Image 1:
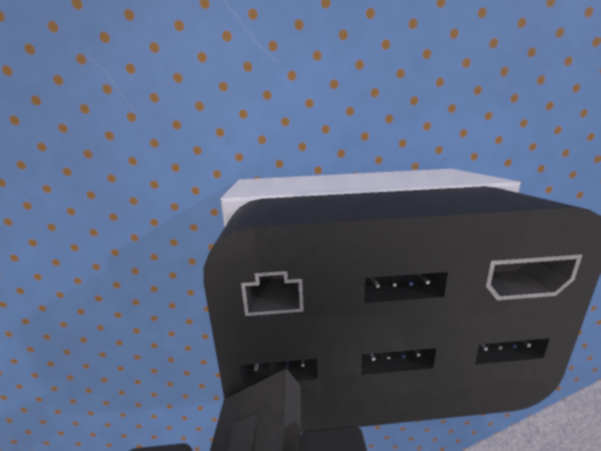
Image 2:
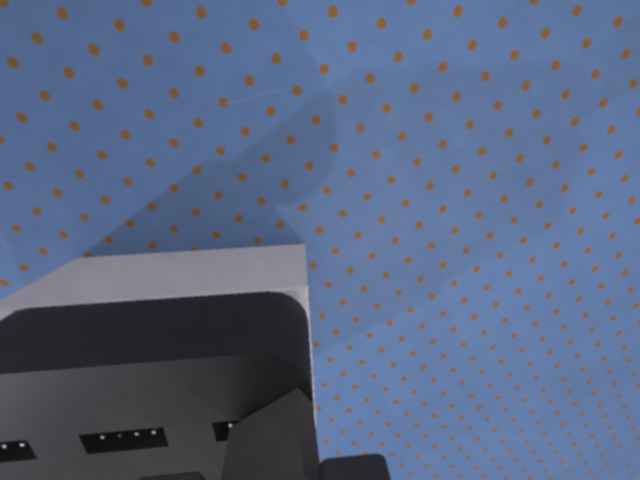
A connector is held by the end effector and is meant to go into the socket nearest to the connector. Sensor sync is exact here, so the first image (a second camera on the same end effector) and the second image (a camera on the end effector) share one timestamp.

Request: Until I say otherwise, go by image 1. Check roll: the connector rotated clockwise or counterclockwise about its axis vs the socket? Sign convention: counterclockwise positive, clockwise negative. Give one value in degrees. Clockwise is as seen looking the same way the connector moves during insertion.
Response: 29
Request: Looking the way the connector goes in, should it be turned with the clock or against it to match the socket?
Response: With it
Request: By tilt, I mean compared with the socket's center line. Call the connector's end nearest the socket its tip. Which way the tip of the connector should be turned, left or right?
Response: It should be turned to the left.
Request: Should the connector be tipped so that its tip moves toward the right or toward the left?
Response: Its tip should move toward the left.
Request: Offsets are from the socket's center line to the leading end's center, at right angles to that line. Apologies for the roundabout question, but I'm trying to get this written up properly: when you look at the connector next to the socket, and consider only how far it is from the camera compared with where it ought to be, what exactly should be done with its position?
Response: Move it closer to the camera
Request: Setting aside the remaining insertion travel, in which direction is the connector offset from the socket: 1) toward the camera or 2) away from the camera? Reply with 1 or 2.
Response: 2
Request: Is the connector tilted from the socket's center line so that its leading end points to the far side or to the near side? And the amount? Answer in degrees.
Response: 1° to the near side
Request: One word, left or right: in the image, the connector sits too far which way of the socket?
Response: left
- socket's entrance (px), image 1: (279, 372)
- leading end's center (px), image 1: (261, 391)
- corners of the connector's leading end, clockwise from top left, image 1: (223, 398), (286, 367), (300, 384), (238, 413)
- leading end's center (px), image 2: (271, 414)
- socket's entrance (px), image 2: (254, 428)
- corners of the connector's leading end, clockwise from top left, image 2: (230, 426), (297, 386), (312, 402), (246, 440)
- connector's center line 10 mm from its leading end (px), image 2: (270, 456)
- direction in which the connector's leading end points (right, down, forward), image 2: [-0.13, -0.33, 0.94]
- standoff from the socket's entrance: 0.7 mm
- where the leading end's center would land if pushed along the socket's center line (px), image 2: (272, 411)
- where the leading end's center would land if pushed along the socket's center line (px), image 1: (261, 389)
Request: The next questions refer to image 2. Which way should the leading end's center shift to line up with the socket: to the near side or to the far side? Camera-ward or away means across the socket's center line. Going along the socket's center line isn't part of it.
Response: far side
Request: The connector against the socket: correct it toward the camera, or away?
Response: away
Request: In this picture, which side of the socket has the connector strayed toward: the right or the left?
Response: It has strayed toward the right.
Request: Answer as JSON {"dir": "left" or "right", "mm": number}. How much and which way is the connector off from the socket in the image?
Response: {"dir": "right", "mm": 3.9}
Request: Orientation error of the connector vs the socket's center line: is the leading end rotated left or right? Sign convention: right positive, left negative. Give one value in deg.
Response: -3
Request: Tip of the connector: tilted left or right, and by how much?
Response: Left by 3°
